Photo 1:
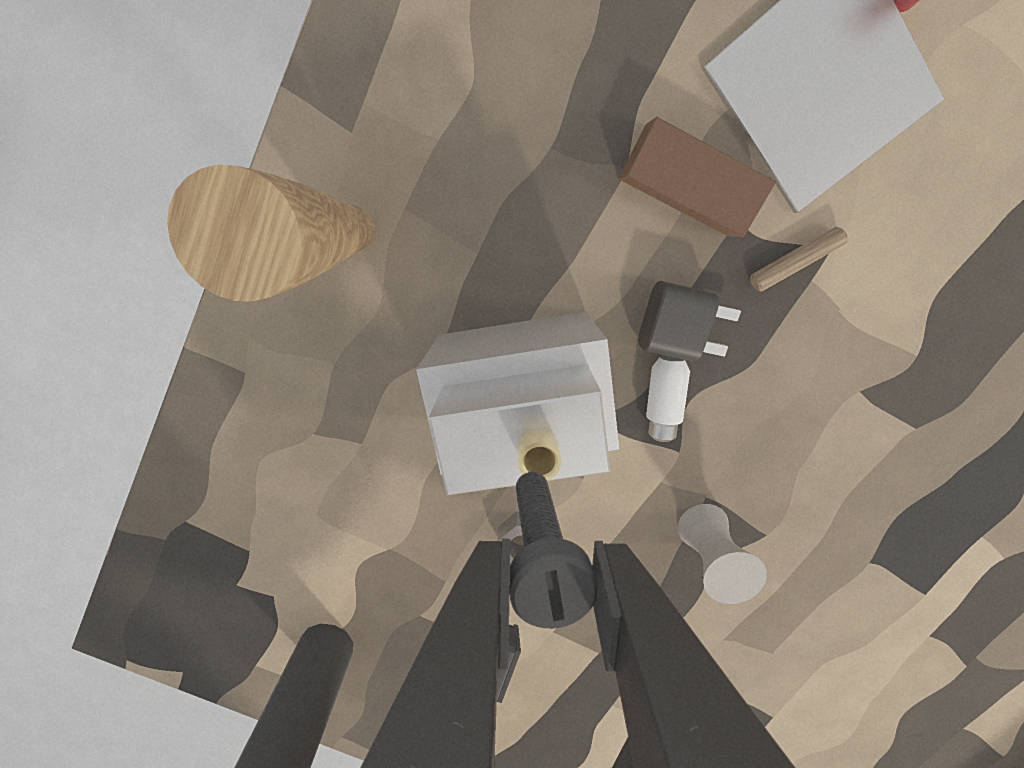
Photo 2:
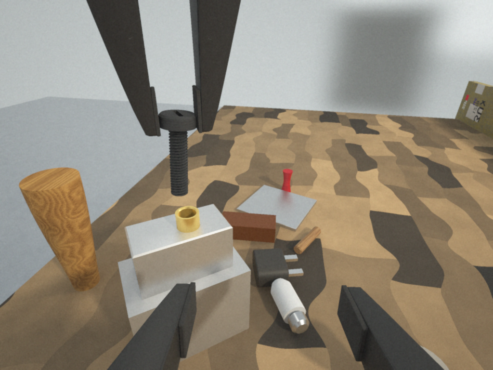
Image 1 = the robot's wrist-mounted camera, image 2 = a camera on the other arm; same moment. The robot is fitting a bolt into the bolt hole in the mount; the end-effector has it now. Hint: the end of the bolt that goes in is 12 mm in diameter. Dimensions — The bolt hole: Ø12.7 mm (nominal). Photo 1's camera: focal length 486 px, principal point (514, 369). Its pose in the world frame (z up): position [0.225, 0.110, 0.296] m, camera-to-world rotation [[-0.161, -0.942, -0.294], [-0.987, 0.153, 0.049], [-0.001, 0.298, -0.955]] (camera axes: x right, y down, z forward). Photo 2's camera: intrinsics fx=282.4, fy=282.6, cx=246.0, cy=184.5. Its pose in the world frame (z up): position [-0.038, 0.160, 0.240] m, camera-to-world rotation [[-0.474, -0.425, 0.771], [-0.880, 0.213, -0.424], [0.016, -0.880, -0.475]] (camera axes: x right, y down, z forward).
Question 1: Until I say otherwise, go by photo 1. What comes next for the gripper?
Swing the bolt's rear end 4 deg left, pivoting on its leading end. Shift the bolt 3.8 mm right. Then push it straight in.
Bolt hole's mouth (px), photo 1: (539, 462)
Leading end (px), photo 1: (531, 485)
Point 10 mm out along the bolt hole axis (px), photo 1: (541, 475)
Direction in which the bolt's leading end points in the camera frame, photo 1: [-0.07, -0.28, 0.96]
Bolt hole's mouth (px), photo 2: (187, 212)
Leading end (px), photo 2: (179, 192)
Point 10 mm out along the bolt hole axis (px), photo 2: (185, 200)
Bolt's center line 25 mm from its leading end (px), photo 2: (178, 158)
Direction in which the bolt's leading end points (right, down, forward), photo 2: [-0.08, 0.89, 0.44]
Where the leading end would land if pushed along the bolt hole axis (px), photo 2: (181, 213)
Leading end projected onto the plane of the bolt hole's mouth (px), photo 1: (530, 462)
